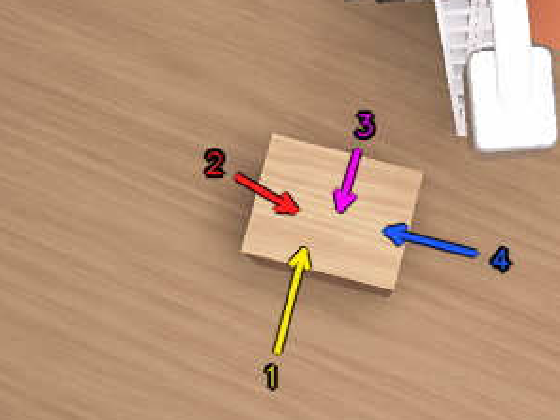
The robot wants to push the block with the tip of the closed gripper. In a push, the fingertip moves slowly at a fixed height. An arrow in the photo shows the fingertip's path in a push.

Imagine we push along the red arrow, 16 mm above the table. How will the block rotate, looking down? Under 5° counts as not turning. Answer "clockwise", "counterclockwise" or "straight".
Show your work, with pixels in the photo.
The push goes from (237, 177) to (294, 209).
In the photo, it goes mostly right.
The center of mass is at (333, 221). Projected to the push's height, it's at (334, 227).
The push's line passes through the center of mass.
Pushing right, through the center of mass, slides it with almost no turn.
Answer: straight
